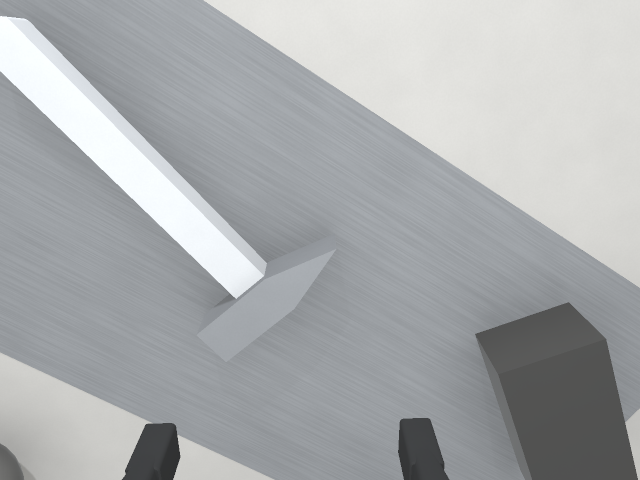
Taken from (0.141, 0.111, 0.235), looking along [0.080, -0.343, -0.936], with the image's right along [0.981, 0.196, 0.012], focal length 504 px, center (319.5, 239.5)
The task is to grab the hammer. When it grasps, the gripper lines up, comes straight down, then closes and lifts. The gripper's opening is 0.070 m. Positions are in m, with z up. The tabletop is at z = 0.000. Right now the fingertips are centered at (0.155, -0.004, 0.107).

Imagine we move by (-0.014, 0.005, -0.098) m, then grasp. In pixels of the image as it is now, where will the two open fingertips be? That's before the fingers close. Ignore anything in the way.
(200, 285) and (341, 282)

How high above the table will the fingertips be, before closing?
0.009 m

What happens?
It's held firmly, and lifts cleanly.
